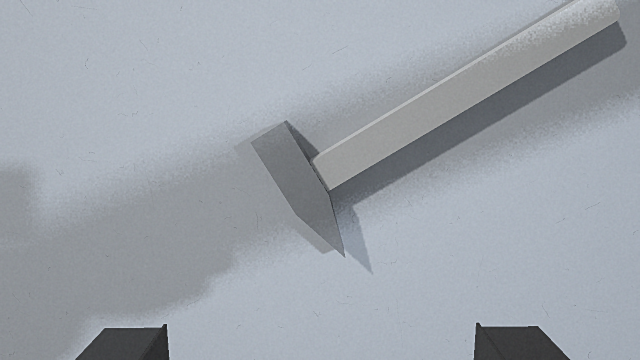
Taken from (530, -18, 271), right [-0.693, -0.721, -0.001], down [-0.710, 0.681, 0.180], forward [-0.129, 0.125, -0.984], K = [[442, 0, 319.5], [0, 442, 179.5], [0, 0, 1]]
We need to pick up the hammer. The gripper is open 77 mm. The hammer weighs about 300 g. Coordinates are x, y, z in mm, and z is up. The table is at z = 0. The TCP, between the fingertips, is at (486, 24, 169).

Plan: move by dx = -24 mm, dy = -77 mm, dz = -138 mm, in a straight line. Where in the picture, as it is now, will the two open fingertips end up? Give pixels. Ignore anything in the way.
(383, 143) and (524, 143)

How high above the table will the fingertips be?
32 mm

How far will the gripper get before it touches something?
All the way

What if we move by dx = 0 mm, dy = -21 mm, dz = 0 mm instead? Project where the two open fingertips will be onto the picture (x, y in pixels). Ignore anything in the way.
(225, 289) and (538, 288)

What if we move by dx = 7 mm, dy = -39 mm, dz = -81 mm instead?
(284, 167) and (468, 166)

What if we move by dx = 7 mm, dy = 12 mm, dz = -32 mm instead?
(159, 298) and (397, 297)

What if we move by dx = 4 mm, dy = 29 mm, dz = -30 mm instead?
(130, 339) and (366, 338)

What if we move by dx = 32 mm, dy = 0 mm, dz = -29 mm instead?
(124, 222) and (375, 221)
